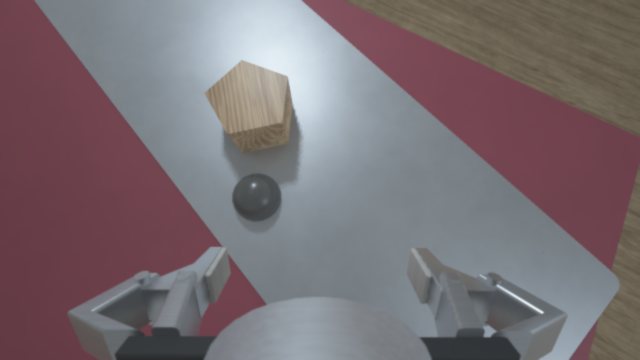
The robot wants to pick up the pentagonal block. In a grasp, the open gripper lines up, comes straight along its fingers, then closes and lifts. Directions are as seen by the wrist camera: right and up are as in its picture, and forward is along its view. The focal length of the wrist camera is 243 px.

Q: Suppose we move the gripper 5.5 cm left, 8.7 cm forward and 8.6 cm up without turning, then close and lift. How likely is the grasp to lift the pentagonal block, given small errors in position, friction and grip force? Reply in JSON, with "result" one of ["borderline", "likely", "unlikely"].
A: {"result": "likely"}

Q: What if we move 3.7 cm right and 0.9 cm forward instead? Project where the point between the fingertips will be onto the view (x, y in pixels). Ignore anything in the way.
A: (394, 254)

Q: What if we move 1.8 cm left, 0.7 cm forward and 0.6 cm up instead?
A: (281, 243)

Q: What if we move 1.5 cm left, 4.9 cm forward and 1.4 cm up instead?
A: (296, 215)

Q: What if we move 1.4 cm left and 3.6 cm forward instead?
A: (295, 241)

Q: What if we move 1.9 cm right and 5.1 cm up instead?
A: (359, 150)

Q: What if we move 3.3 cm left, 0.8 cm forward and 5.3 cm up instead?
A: (252, 147)

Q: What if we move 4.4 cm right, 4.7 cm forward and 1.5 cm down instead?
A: (386, 260)
